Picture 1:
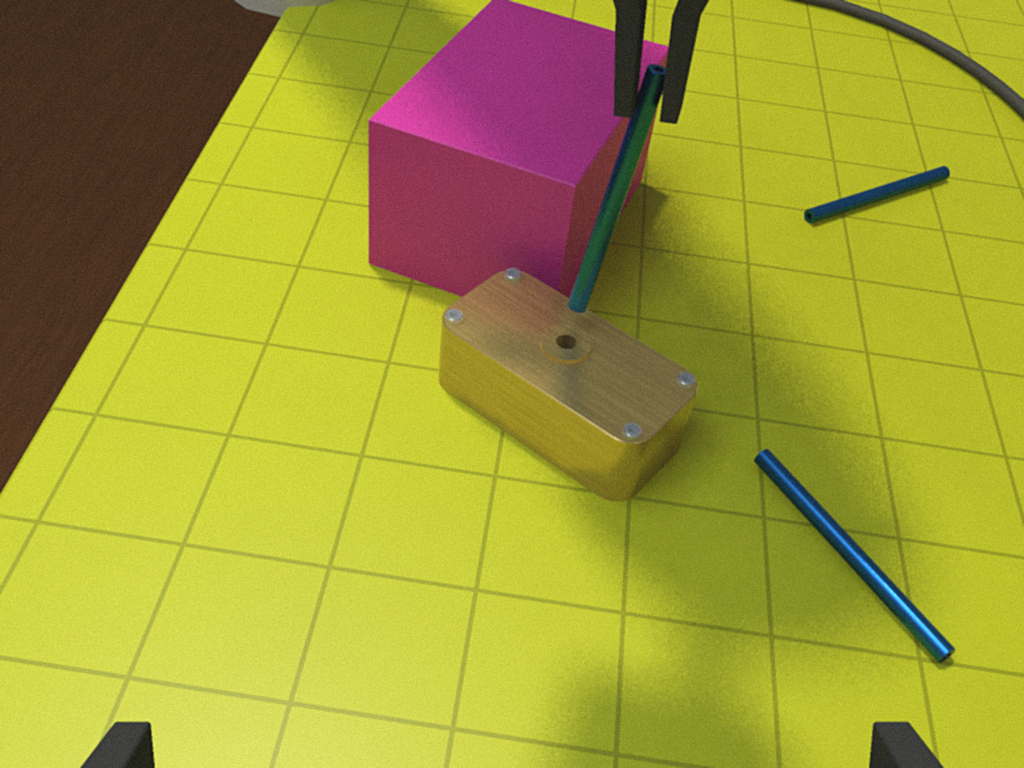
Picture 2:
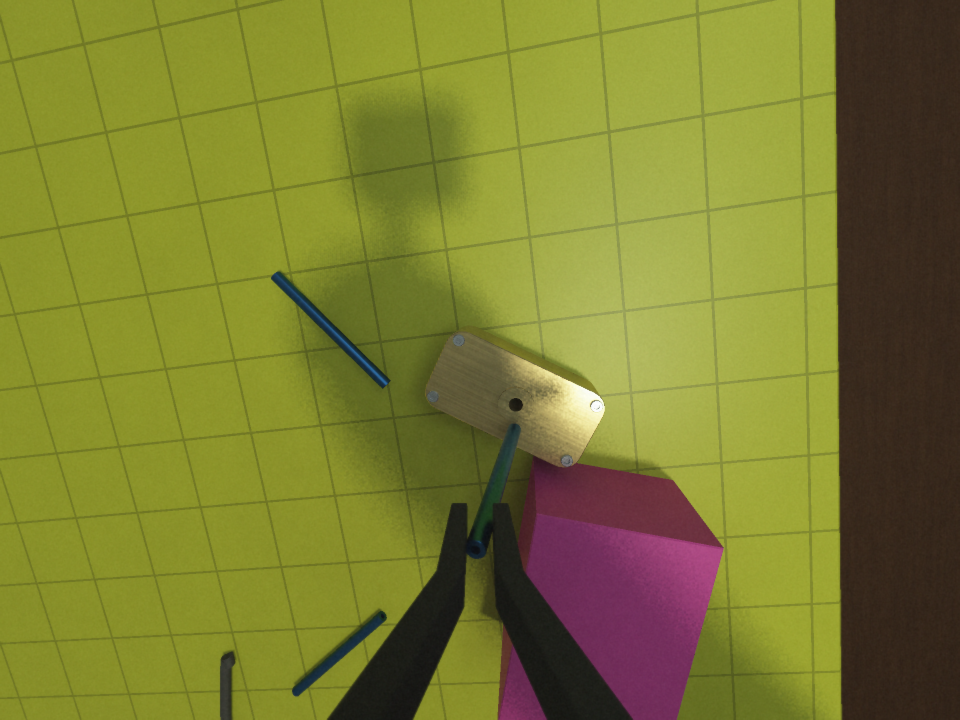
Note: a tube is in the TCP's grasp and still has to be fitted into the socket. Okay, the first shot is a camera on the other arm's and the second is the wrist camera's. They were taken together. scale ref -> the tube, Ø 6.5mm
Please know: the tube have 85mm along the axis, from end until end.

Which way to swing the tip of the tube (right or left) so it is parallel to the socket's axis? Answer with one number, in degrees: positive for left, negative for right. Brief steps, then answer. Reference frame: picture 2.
Tip at [514, 429]
50 mm back along its center line: [496, 486]
If it were straight, that would be at [511, 474]
The difference has a component of 14.4 px left
At about 2.75 px/mm, that's 14.4 / 2.75 = 5.2 mm
Its rear end leans asin(5.2 / 50) = 6° that way, so its tip points right
Final answer: 6
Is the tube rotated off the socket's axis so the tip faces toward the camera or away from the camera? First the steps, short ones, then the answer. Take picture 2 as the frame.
Tip at [514, 429]
50 mm back along its center line: [496, 486]
If it were straight, that would be at [511, 474]
The difference has a component of 13.8 px away from the camera
At about 2.57 px/mm, that's 13.8 / 2.57 = 5.4 mm
Its rear end leans asin(5.4 / 50) = 6° that way, so its tip points toward the camera
Final answer: toward
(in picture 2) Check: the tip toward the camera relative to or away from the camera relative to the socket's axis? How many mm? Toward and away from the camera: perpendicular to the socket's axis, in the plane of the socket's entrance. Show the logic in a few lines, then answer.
Picture 2: tip at [514, 429], socket at [515, 404]
Picture 1: tip at [577, 306], socket at [566, 341]
Let g be the gap along the axis, d the offset away from picture 2's camera, and s the offset to the right in picture 2
s ≈ 0.1 mm
In picture 2 it looks 11.7 mm out along the axis: 0.27 g + 0.96 d = 11.7
In picture 1 it looks 12.1 mm out along the axis: 0.73 g + 0.67 d + 0.1 s = 12.1
Solving: g = 7.2 mm, d = 10.1 mm
Final answer: away, 10.1 mm
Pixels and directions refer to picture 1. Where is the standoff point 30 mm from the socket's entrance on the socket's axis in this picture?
[579, 271]
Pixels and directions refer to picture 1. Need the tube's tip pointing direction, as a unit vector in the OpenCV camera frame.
[-0.23, 0.73, 0.65]
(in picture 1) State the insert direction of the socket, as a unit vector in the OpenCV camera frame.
[-0.10, 0.69, 0.71]
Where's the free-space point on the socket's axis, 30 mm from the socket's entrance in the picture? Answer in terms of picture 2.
[514, 424]
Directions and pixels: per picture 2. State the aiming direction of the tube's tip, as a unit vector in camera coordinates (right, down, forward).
[0.21, -0.27, 0.94]
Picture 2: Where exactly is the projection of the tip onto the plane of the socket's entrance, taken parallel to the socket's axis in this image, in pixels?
[514, 424]
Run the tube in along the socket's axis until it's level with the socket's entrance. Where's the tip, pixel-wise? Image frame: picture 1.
[574, 322]
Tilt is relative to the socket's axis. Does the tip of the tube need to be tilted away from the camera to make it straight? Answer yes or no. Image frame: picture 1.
yes
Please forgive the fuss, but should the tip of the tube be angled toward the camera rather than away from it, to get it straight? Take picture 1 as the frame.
No
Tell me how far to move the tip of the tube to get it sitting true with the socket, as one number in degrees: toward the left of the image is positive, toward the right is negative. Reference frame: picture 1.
-7°
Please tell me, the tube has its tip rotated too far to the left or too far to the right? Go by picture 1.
Too far to the left.
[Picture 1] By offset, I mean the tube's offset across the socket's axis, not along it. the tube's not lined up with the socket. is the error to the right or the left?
to the right
